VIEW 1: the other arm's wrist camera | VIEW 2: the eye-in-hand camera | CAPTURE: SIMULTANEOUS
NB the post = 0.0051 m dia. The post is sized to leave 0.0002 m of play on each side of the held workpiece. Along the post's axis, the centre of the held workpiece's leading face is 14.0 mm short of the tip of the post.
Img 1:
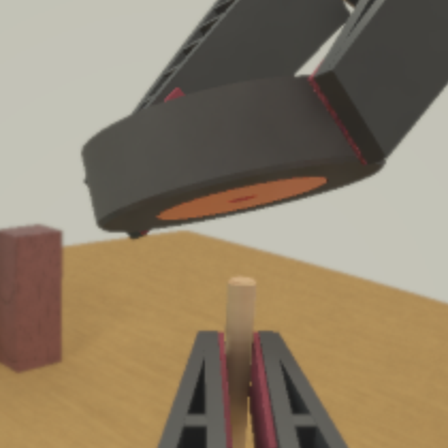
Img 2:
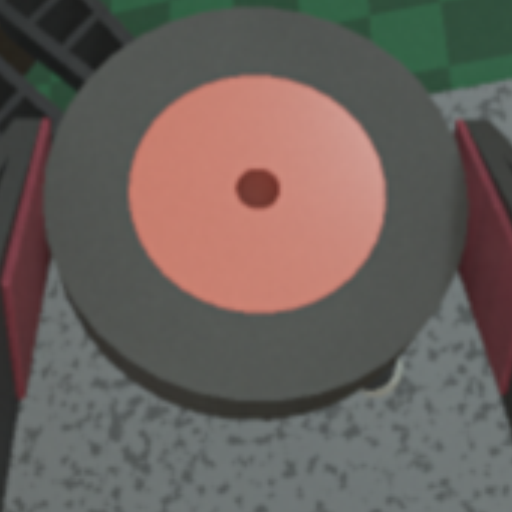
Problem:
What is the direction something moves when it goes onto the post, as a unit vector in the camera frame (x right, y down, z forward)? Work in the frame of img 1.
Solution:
[-0.03, 0.93, 0.35]

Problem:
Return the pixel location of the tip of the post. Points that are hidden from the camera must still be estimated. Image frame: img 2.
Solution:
(265, 252)

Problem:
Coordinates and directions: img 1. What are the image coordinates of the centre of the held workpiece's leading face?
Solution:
(242, 199)

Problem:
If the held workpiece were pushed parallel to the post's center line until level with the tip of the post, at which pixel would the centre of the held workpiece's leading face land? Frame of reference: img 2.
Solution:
(281, 262)

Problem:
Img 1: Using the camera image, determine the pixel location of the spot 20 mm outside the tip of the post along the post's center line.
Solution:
(248, 167)

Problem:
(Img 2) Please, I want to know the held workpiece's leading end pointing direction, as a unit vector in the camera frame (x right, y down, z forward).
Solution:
[0.01, 0.45, 0.89]

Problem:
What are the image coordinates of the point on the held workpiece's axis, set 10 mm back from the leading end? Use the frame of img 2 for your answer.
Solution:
(256, 200)

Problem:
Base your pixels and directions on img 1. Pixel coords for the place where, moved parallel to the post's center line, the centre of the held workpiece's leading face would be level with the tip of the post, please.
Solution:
(238, 275)

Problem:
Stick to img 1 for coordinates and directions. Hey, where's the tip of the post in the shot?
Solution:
(242, 279)

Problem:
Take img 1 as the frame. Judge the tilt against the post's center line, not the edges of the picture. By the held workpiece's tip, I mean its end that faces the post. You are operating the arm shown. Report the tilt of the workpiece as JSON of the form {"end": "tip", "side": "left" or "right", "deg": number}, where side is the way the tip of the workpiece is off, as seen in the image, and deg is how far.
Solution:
{"end": "tip", "side": "right", "deg": 16}

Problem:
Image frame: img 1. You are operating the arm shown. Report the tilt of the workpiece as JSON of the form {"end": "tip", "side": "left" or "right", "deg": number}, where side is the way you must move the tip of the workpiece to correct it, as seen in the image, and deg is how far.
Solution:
{"end": "tip", "side": "left", "deg": 16}

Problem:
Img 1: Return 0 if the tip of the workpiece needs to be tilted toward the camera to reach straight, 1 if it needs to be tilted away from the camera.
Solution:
1

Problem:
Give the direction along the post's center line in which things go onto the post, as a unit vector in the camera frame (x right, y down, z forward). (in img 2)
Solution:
[0.37, 0.43, 0.82]

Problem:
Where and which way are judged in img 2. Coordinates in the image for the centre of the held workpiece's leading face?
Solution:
(251, 229)

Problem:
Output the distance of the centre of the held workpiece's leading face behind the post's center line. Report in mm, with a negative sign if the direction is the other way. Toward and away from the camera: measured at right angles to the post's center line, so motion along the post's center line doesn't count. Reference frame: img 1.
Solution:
3

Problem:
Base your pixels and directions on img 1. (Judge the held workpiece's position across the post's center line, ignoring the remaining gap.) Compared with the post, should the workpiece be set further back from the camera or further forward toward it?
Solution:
Further forward

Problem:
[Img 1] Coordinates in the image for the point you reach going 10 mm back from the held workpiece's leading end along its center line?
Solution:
(230, 145)
